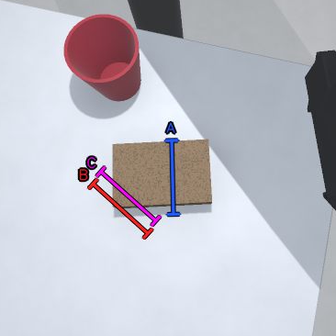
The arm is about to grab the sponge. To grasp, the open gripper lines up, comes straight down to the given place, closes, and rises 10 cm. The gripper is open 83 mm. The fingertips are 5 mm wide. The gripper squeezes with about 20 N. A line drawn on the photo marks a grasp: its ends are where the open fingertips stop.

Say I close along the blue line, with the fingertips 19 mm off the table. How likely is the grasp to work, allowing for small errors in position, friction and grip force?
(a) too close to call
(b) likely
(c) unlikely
b
